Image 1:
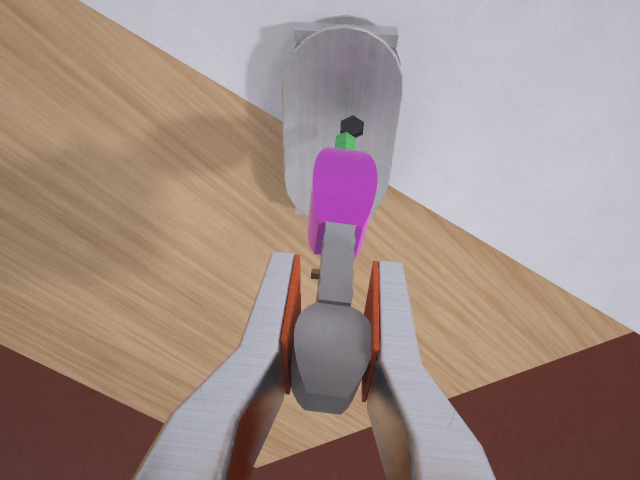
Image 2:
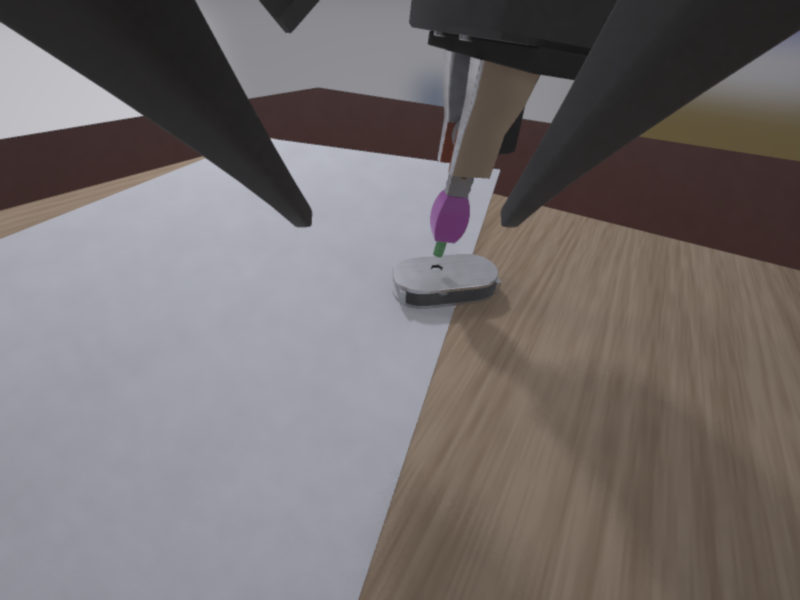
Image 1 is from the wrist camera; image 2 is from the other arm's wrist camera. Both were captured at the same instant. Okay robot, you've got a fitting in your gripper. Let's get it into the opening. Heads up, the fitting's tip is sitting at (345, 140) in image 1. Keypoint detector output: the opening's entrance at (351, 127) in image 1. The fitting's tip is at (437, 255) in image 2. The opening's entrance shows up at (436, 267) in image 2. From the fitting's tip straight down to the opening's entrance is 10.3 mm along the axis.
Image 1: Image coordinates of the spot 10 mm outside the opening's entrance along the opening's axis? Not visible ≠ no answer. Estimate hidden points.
(351, 143)

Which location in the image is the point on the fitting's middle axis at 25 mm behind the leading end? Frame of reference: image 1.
(340, 204)

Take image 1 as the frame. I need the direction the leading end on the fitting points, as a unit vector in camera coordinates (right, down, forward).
[0.09, -0.76, 0.64]

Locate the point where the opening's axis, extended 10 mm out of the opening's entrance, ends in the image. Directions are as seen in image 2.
(438, 253)

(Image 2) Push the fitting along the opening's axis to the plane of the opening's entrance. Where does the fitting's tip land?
(436, 269)

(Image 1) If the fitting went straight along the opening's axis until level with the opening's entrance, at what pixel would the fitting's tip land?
(346, 125)

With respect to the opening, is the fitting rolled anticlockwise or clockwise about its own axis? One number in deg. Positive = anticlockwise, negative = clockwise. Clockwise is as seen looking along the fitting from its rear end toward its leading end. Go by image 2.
-4

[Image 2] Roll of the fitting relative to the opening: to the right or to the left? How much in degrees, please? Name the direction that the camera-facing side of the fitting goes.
left, 4 degrees

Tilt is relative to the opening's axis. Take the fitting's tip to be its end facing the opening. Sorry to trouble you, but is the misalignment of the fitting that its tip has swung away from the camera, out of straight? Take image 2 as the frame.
No

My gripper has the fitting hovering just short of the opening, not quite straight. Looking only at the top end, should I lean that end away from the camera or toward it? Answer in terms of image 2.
Toward the camera.

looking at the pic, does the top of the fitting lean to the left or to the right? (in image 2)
right

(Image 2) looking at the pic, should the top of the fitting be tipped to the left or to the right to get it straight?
left

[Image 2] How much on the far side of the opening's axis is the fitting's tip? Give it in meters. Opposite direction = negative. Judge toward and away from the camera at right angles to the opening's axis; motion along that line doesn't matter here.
-0.0018
